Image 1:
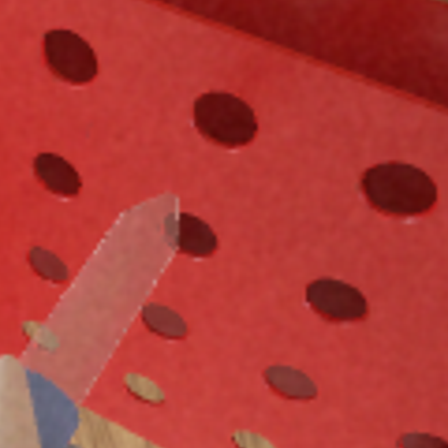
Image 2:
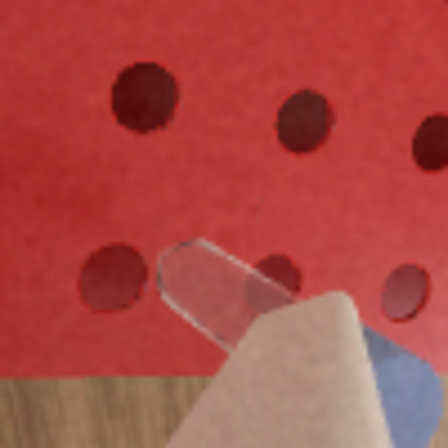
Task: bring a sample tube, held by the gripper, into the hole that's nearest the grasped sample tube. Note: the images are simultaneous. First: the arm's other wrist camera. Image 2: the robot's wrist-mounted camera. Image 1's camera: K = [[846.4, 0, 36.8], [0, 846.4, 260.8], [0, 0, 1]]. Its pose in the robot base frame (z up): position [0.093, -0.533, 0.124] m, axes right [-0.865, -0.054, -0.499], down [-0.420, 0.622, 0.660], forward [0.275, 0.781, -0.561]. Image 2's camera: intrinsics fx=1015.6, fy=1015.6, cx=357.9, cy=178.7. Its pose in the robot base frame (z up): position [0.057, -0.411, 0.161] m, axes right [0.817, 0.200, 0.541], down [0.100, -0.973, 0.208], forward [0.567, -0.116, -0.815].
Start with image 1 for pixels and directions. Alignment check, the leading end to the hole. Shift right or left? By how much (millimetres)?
Right, 0.2 mm
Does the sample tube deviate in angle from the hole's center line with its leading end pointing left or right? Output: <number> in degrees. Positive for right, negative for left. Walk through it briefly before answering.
Leading end at (171, 197)
30 mm back along its center line: (76, 341)
If it were straight, that would be at (76, 341)
The difference has a component of 0.2 px right
At about 7.77 px/mm, that's 0.2 / 7.77 = 0.0 mm
Its rear end leans asin(0.0 / 30) = 0° that way
=> 0
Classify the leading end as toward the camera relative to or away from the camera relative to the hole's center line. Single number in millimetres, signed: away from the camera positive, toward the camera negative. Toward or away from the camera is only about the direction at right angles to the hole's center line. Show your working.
Image 1: leading end at (171, 197), hole at (222, 122)
Image 2: leading end at (166, 257), hole at (114, 279)
Let g be the gap along the axis, d the offset away from image 1's camera, and s the offset to the right in image 1
s ≈ -0.2 mm
In image 1 it looks 13.2 mm out along the axis: 0.66 g + 0.75 d = 13.2
In image 2 it looks -6.6 mm across the axis (down is positive): -0.93 d + 0.36 s = -6.6
Solving: g = 12.0 mm, d = 7.0 mm
=> +7.0
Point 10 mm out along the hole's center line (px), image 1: (196, 162)
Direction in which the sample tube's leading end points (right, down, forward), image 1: [0.50, -0.66, 0.56]
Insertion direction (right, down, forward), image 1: [0.50, -0.66, 0.56]
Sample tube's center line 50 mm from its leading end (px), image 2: (368, 399)
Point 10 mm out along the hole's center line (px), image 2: (139, 300)
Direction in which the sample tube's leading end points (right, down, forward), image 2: [-0.54, -0.21, 0.82]
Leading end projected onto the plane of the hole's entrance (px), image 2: (134, 234)
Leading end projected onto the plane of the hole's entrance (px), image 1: (202, 150)
